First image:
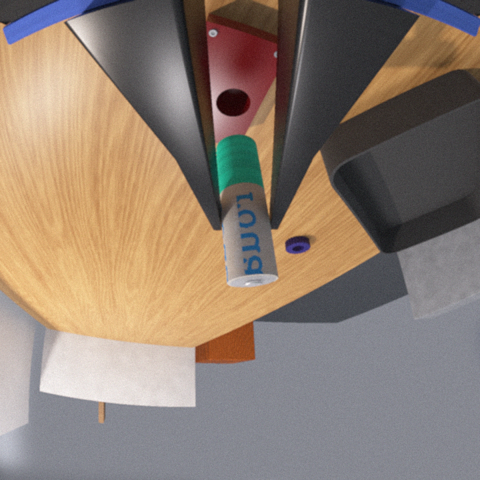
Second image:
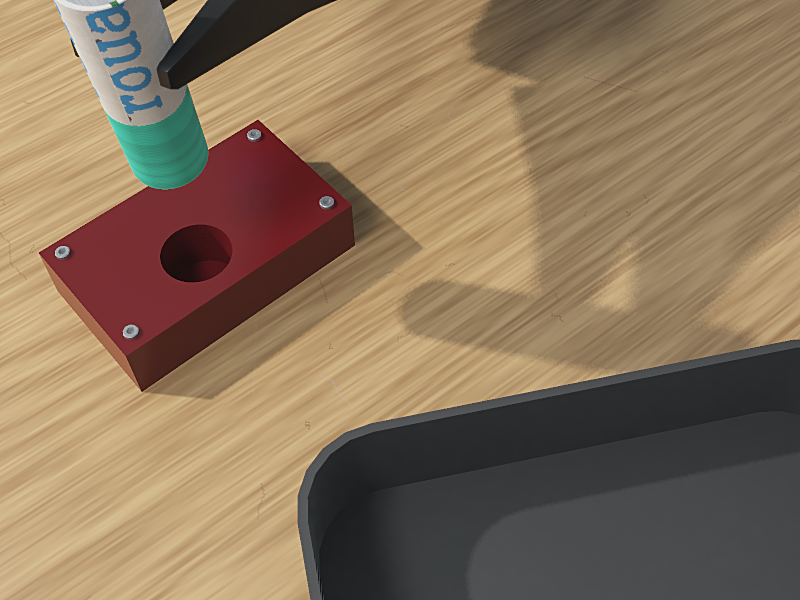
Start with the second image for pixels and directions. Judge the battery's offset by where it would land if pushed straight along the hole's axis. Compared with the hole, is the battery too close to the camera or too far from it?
Too close
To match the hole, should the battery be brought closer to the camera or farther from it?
Farther
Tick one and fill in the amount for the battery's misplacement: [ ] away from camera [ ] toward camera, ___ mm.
Toward camera, 1 mm
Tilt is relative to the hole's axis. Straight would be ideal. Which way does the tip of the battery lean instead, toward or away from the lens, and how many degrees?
Away from the lens, 8.1°
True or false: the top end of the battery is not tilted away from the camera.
True
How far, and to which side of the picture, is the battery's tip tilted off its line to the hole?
3.1° to the right
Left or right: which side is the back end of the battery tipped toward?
Left
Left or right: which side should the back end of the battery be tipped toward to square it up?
Right
